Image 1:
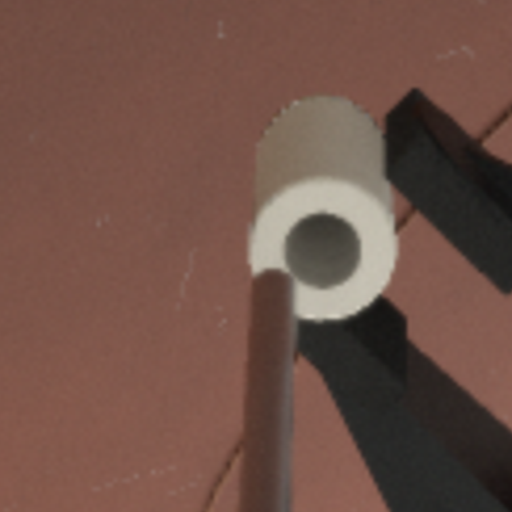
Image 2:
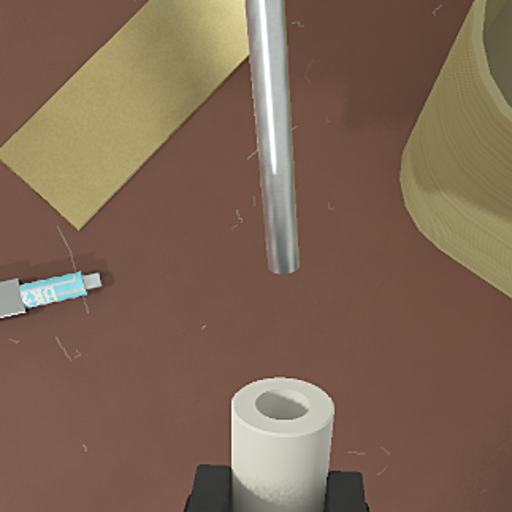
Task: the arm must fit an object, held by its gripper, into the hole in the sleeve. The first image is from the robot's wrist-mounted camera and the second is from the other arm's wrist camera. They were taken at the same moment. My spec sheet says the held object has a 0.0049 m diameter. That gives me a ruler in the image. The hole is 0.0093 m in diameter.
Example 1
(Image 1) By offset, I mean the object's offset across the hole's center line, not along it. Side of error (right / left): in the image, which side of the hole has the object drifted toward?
Left
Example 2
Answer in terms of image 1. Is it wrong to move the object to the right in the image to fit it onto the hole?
No
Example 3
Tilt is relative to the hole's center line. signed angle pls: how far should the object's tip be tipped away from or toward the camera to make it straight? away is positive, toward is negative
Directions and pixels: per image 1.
+8°
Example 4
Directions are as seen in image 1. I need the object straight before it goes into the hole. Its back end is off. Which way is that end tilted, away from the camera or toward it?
Away from the camera.
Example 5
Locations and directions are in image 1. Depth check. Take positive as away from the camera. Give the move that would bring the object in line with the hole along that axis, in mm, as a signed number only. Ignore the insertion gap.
+3.7
